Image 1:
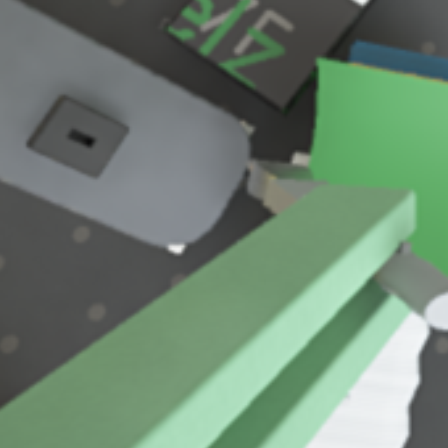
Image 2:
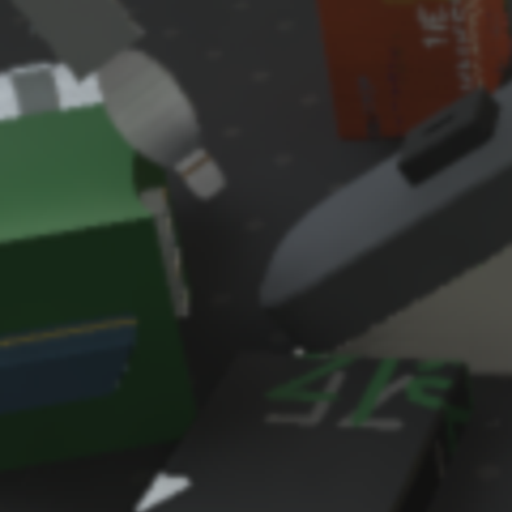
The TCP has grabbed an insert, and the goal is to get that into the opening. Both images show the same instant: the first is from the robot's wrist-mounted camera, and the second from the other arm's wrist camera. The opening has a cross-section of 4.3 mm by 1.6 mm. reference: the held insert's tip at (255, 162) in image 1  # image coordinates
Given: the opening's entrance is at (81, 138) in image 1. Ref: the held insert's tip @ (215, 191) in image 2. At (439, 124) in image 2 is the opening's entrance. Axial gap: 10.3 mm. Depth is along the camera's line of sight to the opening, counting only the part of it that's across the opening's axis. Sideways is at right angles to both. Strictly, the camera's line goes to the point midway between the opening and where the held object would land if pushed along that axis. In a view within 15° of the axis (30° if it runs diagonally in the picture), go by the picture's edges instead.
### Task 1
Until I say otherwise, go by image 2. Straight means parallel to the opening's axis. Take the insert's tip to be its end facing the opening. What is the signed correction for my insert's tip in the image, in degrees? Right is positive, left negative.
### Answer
2°
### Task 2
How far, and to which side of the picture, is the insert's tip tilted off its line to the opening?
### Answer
2° to the left
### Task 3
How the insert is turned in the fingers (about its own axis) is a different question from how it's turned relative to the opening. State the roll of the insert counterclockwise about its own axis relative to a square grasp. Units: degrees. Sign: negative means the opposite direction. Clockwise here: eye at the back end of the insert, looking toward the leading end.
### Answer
-14
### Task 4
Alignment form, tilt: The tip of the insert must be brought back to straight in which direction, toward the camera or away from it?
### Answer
The tip must be brought back 5° away from the camera.
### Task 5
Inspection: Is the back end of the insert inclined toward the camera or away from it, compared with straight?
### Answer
The back end is inclined 5° away from the camera.
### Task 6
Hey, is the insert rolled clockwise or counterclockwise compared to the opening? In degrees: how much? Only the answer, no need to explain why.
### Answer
counterclockwise, 22°
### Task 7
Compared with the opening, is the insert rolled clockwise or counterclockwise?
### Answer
counterclockwise
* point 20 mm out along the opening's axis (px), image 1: (113, 156)
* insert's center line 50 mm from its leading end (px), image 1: (382, 256)
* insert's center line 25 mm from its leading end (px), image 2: (81, 20)
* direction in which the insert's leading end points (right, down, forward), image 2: [0.59, 0.77, 0.25]
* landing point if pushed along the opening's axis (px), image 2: (270, 256)
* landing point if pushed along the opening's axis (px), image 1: (233, 153)
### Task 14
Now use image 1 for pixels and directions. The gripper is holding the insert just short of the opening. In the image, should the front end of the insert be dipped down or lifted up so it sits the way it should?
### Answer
down
